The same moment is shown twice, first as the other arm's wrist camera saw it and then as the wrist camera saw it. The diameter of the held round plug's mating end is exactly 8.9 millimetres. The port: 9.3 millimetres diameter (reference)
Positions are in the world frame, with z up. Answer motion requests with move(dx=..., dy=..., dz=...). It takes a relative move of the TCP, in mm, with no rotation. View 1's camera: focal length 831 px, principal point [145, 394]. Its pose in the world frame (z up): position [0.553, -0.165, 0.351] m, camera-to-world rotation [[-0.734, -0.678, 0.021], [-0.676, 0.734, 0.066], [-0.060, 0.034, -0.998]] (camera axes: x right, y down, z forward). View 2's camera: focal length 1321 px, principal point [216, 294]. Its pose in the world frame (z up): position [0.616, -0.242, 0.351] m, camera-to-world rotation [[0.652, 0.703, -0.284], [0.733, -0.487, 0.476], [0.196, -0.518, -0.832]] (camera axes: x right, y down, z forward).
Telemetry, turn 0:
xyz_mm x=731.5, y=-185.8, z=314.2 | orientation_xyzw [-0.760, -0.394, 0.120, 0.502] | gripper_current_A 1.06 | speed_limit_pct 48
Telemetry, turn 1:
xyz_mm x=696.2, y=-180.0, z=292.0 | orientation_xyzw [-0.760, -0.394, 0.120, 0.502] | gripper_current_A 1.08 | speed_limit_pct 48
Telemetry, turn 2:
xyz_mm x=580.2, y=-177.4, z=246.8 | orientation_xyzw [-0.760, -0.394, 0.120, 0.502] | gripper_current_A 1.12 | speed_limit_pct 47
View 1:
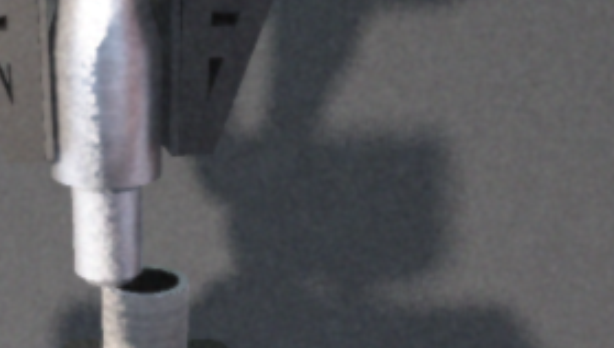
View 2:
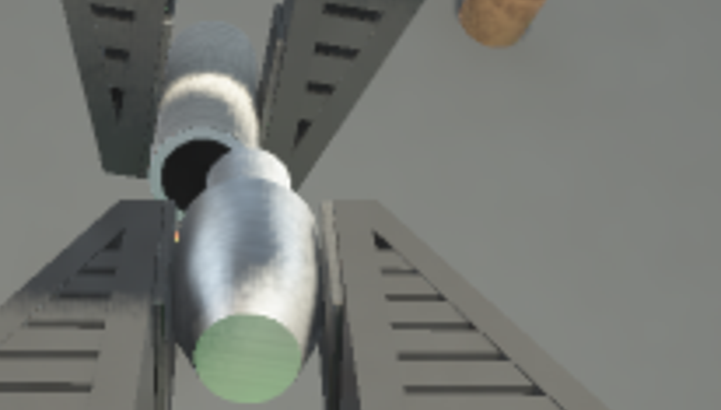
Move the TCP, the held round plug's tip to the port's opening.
move(dx=-3.7, dy=-3.0, dz=-1.3)
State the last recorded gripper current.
1.12 A
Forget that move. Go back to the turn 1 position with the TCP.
move(dx=116.0, dy=-2.6, dz=45.2)
